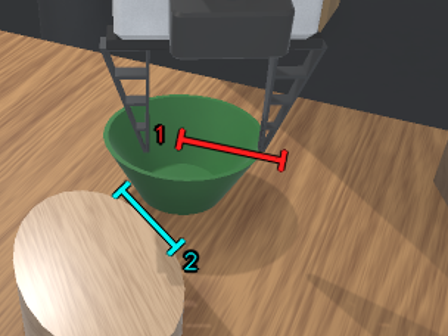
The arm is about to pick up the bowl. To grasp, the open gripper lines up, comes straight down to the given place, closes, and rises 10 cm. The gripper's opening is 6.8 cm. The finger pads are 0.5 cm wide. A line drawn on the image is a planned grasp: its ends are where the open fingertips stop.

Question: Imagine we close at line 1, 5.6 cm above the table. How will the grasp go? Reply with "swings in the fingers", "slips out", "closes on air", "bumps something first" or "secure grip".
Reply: closes on air
